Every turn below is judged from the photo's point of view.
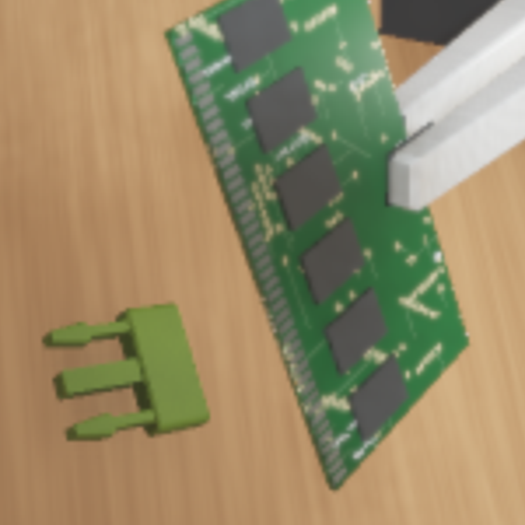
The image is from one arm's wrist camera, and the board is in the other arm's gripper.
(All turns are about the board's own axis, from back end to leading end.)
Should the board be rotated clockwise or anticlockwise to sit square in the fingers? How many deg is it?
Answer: clockwise, 18°
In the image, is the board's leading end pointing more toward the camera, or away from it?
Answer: toward
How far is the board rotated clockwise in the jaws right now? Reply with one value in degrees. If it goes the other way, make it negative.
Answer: -18
